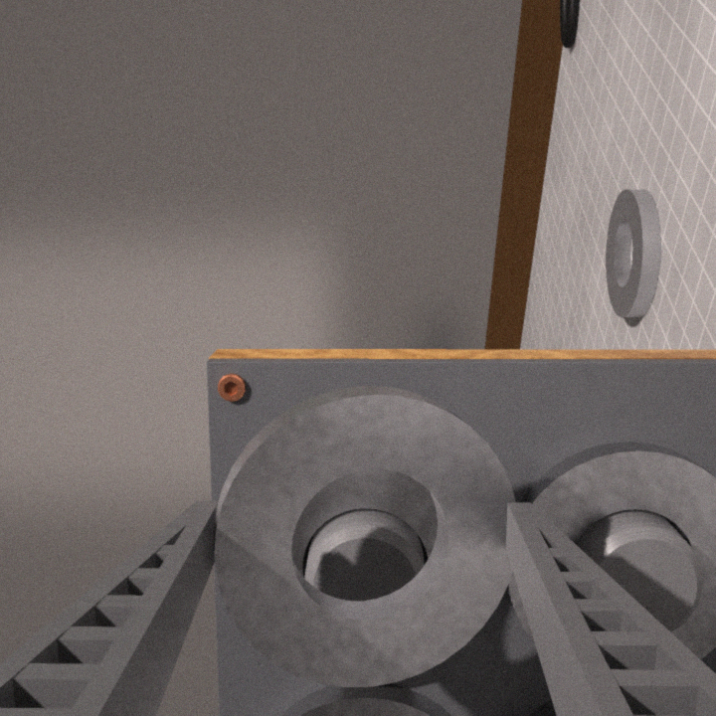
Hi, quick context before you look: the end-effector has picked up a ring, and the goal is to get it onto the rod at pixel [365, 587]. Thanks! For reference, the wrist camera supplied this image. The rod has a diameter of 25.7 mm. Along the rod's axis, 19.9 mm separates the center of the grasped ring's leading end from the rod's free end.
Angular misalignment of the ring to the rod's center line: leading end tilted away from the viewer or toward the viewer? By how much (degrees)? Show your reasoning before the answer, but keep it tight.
Leading end at (363, 529)
10 mm back along its center line: (374, 552)
If it were straight, that would be at (363, 552)
The difference has a component of 0.1 px away from the viewer
At about 5.54 px/mm, that's 0.1 / 5.54 = 0.0 mm
Its tail end leans asin(0.0 / 10) = 0° that way
Answer: 0°

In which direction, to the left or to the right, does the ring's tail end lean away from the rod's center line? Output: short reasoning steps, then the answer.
Leading end at (363, 529)
10 mm back along its center line: (374, 552)
If it were straight, that would be at (363, 552)
The difference has a component of 11.2 px to the right
At about 5.89 px/mm, that's 11.2 / 5.89 = 1.9 mm
Its tail end leans asin(1.9 / 10) = 11° that way, so its leading end points to the left
Answer: Right

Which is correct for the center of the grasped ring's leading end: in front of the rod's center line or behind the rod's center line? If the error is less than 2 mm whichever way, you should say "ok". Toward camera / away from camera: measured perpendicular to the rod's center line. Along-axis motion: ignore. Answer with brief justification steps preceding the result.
Leading end at (363, 529), rod at (365, 587)
Gap along the axis ≈ 19.9 mm
Pushed straight on, it lands at (364, 493)
Its miss has a component of 94.1 px toward the viewer
Scale that way ≈ 4.59 px/mm
Offset = 94.1 / 4.59 = 20.5 mm
Answer: In front
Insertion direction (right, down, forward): [0.01, -0.19, 0.98]
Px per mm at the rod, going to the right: 4.8
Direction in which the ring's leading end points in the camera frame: [-0.18, -0.19, 0.97]
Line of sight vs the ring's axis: 24°
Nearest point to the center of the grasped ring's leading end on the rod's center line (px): (364, 634)
